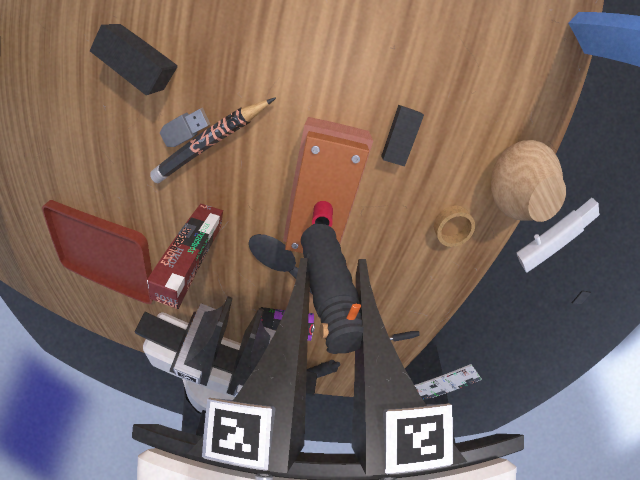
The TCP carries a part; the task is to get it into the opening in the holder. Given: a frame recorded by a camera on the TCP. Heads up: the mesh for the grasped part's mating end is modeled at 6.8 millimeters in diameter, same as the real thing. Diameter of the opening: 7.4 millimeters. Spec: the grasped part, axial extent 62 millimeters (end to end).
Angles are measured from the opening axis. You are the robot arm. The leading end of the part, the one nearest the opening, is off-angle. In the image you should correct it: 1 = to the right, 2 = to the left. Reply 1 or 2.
1
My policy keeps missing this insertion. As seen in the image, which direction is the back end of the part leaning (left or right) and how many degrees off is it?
Right, 13 degrees
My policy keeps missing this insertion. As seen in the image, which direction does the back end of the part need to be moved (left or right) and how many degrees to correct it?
Left, 13 degrees
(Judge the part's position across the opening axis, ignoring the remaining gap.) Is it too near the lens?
Yes
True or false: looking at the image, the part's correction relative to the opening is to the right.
True
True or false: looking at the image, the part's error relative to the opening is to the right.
False
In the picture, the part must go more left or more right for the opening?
More right
